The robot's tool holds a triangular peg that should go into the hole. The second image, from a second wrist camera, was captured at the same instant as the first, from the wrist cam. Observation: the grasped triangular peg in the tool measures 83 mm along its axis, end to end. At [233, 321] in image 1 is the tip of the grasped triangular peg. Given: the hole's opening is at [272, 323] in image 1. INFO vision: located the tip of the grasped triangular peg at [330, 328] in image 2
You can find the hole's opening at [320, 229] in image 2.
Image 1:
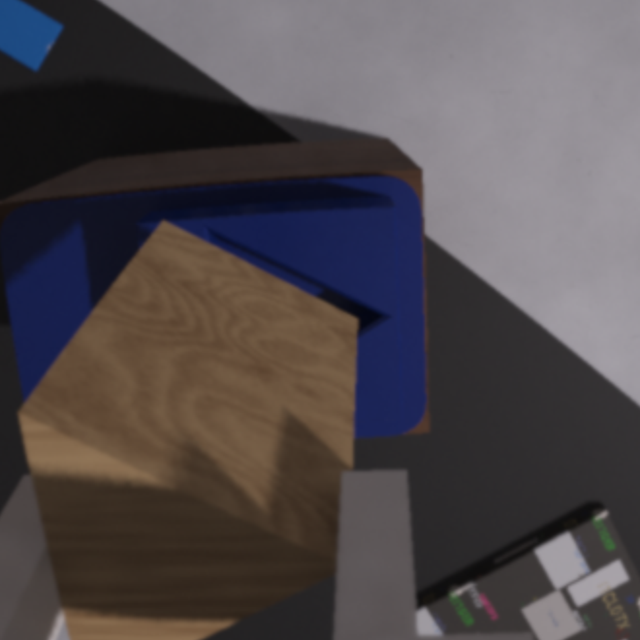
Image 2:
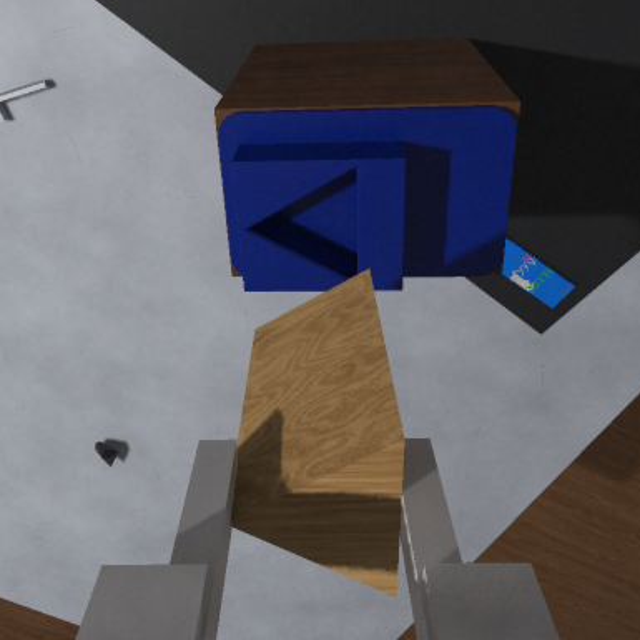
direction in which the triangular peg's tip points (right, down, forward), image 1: [-0.02, -0.48, 0.88]
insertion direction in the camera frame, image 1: [-0.07, -0.39, 0.92]
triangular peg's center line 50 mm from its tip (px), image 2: [335, 424]
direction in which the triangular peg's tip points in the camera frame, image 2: [0.01, -0.36, 0.93]
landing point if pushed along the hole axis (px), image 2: [333, 259]
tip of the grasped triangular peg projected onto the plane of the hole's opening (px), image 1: [249, 273]

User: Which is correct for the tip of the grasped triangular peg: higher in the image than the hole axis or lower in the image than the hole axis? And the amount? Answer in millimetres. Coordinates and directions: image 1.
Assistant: higher, 13.0 mm

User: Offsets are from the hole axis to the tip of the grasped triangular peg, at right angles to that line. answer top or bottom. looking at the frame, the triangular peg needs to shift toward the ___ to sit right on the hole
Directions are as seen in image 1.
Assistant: bottom

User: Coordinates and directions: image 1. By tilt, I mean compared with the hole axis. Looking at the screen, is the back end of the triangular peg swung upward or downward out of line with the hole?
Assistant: downward

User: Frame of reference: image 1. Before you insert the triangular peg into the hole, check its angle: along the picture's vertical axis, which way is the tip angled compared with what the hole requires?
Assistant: Up

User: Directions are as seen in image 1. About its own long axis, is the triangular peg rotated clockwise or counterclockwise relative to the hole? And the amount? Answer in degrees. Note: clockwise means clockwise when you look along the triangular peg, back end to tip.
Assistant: clockwise, 1°

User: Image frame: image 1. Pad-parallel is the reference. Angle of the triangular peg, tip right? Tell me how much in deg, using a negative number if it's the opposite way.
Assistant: 0

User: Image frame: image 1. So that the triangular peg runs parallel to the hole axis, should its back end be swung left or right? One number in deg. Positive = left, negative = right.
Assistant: -3
